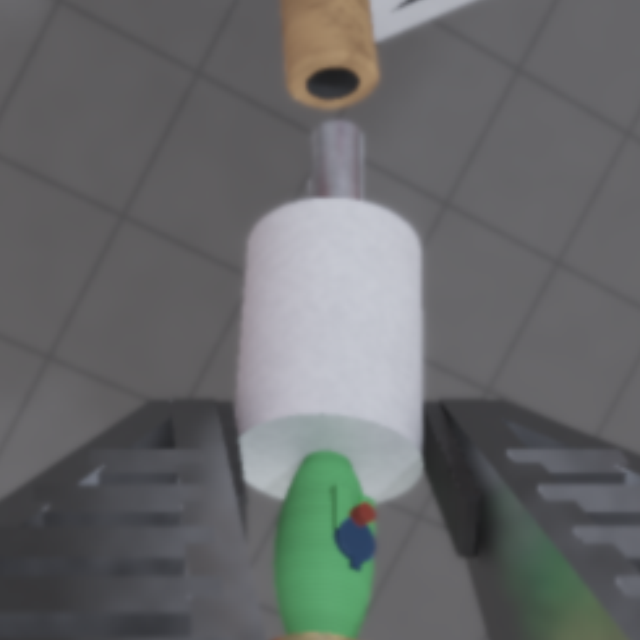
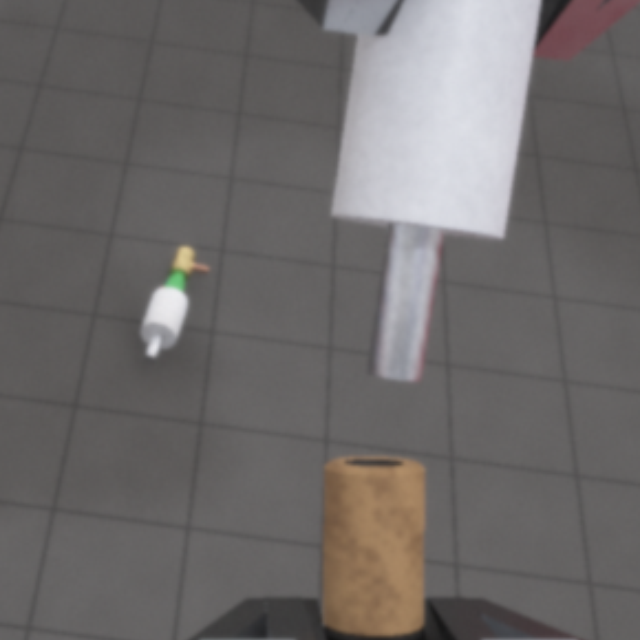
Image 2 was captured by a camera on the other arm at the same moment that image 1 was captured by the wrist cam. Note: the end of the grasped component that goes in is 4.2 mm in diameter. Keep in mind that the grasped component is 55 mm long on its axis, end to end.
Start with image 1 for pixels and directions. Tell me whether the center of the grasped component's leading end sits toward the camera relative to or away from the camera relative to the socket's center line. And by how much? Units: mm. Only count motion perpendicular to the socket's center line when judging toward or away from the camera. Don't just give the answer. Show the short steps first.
Image 1: tip at (337,136), socket at (332,83)
Image 2: tip at (393,377), socket at (374,462)
Let g be the gap along the axis, d the offset away from image 1's camera, and s the offset to the right in image 1
s ≈ 0.0 mm
In image 1 it looks 4.3 mm out along the axis: 0.8 g + 0.6 d = 4.3
In image 2 it looks 1.4 mm across the axis (right is positive): -0.76 d - 0.65 s = 1.4
Solving: g = 6.8 mm, d = -1.8 mm
Answer: 1.8 mm toward
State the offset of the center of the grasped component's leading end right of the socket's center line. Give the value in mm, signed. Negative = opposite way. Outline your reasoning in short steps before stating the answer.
Tip at (337,136), socket at (332,83)
Gap along the axis ≈ 6.7 mm
Pushed straight in, it lands at (331,70)
Its miss has a component of 0.4 px left
Scale that way ≈ 12.11 px/mm
Offset = 0.4 / 12.11 = 0.0 mm
Answer: 0.0
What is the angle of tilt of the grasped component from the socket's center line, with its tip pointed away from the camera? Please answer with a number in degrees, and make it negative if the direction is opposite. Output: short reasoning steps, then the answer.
If it were straight, the grasped component would be seen about 55° from end-on
It's seen about 49° from end-on
Its rear end leans 55 - 49 = 6° toward the camera, so its tip points away from the camera
Answer: 6
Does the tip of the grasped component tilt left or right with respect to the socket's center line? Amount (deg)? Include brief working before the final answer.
Tip at (337,136)
30 mm back along its center line: (326,469)
If it were straight, that would be at (369,488)
The difference has a component of 40.9 px left
At about 14.64 px/mm, that's 40.9 / 14.64 = 2.8 mm
Its rear end leans asin(2.8 / 30) = 5° that way, so its tip points right
Answer: 5 degrees right
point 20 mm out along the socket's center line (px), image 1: (351,291)
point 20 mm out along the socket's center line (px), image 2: (376,203)
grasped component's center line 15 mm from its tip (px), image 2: (423,180)
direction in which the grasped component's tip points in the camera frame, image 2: [-0.14, 0.99, 0.07]
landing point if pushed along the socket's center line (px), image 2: (392,465)
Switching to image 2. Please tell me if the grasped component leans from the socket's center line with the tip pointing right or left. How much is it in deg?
8 degrees left
